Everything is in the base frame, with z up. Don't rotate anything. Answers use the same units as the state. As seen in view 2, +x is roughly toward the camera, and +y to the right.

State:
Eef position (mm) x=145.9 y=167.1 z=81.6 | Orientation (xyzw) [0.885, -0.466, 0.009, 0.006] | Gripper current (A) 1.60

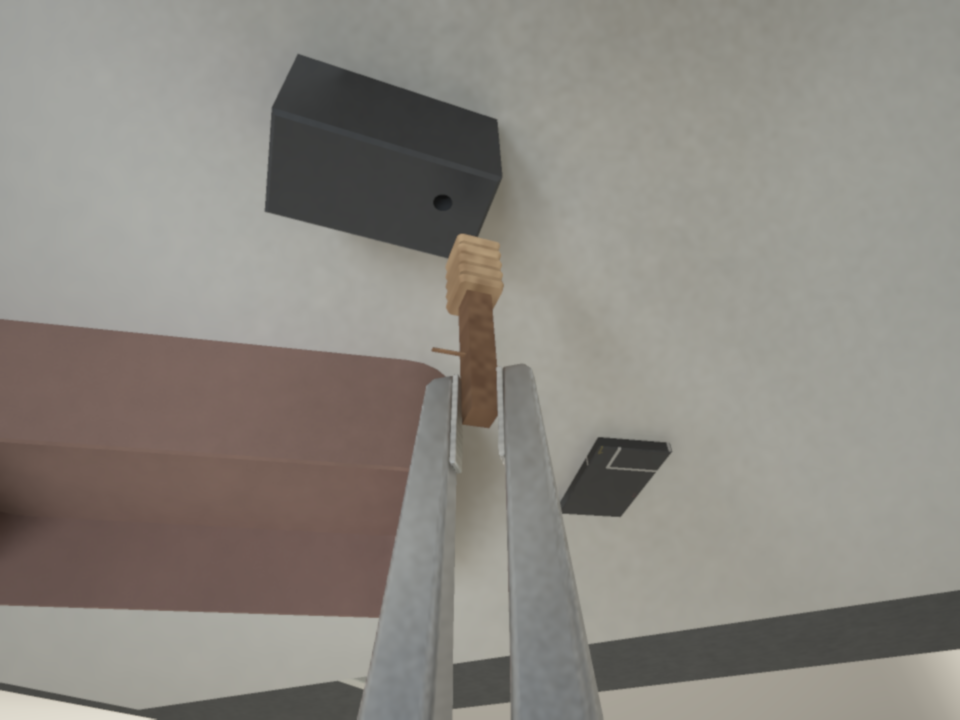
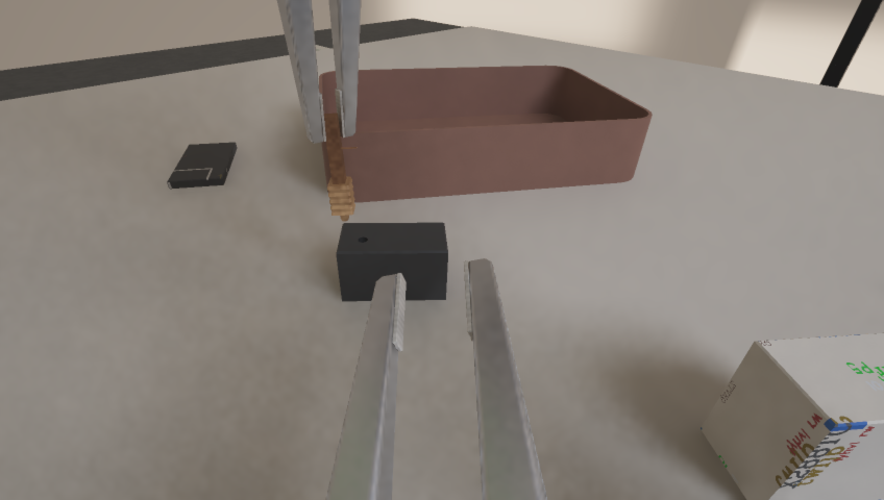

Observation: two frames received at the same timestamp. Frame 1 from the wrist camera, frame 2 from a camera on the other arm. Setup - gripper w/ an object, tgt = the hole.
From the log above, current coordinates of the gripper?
x=145.9 y=167.1 z=81.6
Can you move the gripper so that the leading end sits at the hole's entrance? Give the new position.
x=147.4 y=175.0 z=70.9
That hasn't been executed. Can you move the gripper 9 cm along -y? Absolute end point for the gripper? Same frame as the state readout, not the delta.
x=145.9 y=77.1 z=81.6
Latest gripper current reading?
1.60 A
